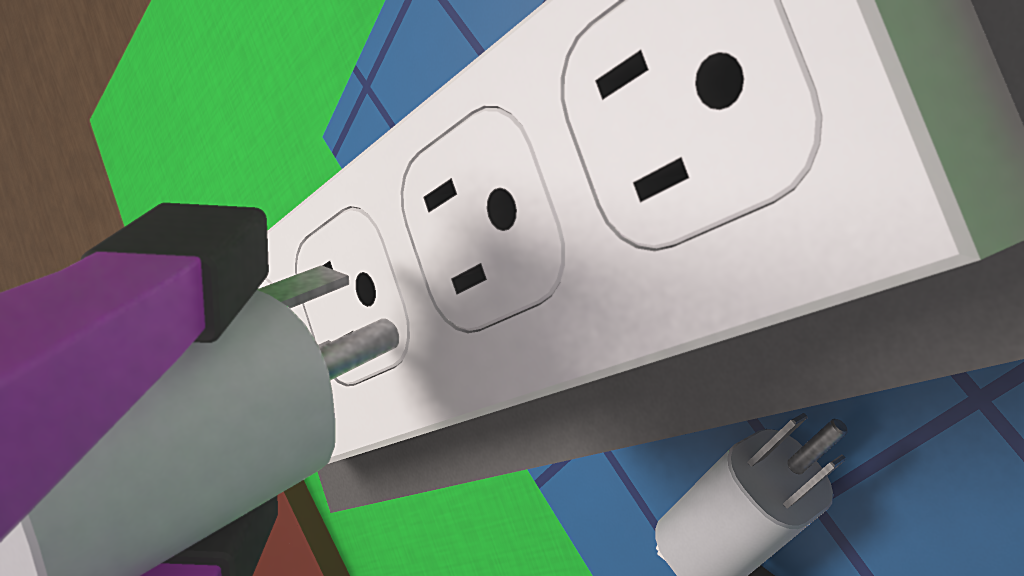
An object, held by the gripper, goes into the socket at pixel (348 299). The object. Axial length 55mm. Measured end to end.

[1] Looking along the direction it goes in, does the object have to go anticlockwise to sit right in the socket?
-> Yes
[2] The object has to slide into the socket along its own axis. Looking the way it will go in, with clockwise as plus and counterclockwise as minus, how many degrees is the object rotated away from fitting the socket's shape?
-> +34°
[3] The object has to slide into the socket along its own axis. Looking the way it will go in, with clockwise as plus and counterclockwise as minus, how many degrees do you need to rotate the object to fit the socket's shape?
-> -34°
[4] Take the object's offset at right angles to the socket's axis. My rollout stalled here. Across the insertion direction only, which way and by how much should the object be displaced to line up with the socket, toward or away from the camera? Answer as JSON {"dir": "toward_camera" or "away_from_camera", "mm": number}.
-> {"dir": "away_from_camera", "mm": 15.0}
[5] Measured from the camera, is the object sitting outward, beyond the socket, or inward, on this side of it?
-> Inward
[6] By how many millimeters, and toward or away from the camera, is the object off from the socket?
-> 15.0 mm toward the camera.
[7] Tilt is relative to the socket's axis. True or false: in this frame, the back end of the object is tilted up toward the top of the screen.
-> False
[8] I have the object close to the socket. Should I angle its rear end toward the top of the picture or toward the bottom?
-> Top
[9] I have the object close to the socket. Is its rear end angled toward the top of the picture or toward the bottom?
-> Bottom
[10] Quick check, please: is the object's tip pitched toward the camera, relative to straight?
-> No
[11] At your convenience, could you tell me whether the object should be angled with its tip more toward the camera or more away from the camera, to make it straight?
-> Toward
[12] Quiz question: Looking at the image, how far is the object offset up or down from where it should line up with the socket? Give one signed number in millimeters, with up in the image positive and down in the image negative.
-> -3.9 mm
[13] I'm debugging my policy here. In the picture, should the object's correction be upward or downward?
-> Upward
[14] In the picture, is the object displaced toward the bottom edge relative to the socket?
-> Yes
